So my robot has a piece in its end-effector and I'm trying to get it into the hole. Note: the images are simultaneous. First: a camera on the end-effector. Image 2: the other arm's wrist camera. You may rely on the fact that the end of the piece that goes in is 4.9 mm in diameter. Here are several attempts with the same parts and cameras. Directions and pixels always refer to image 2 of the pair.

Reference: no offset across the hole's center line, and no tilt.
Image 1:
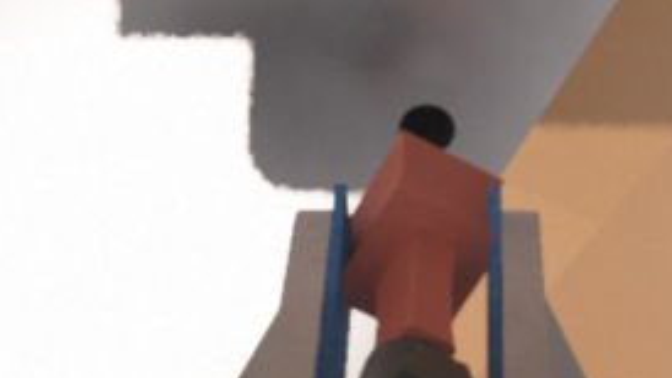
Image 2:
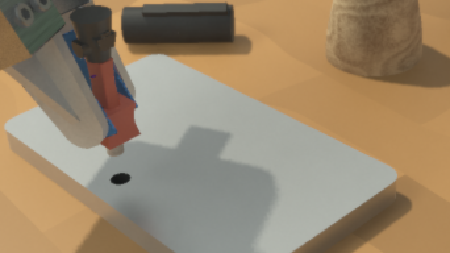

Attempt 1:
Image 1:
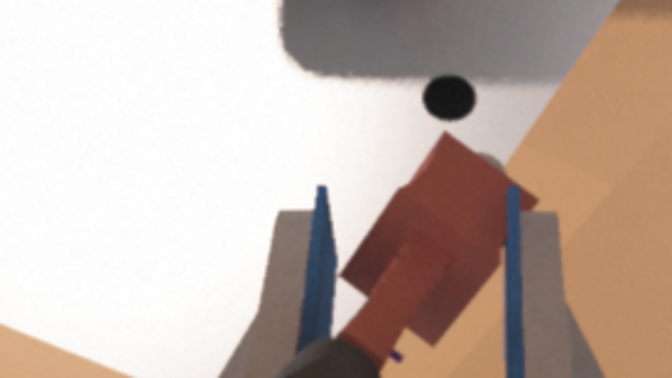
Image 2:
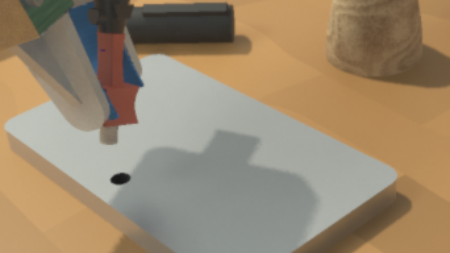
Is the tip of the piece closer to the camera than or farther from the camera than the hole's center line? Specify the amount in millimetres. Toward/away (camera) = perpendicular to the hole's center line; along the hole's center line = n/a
4 mm closer
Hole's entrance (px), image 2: (120, 178)
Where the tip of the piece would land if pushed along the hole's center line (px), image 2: (116, 186)

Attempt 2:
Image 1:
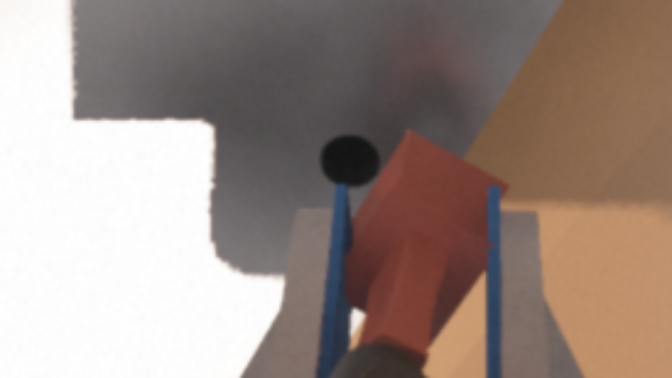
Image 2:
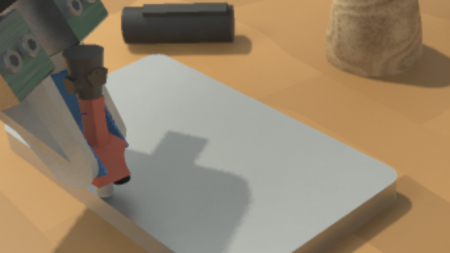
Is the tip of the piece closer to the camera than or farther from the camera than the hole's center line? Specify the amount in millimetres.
7 mm closer
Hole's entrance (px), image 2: (120, 178)
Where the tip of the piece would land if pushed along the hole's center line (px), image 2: (105, 195)

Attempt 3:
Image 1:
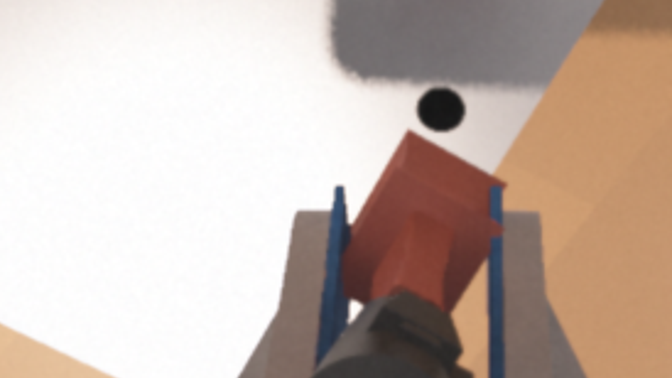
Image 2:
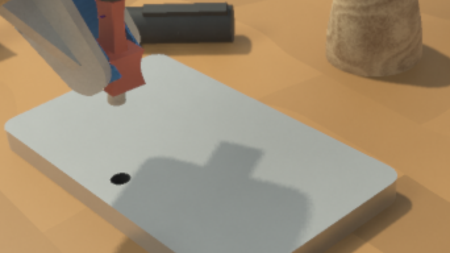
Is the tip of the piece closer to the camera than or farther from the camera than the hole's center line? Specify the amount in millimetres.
2 mm closer
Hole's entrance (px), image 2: (120, 178)
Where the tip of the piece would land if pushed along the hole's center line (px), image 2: (130, 180)

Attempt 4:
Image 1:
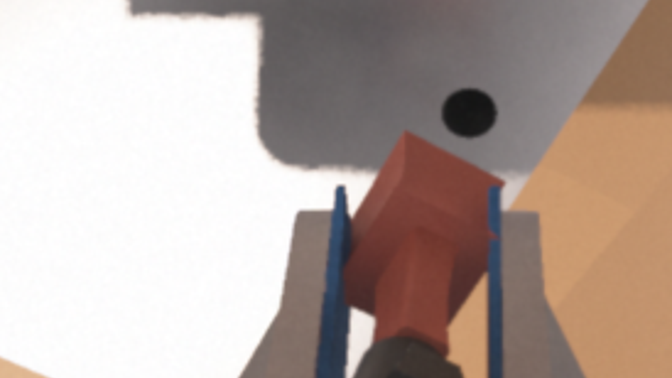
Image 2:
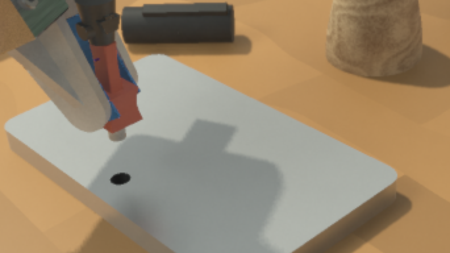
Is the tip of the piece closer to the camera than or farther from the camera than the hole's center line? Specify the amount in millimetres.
4 mm farther
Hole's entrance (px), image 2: (120, 178)
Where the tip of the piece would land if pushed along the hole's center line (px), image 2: (123, 170)
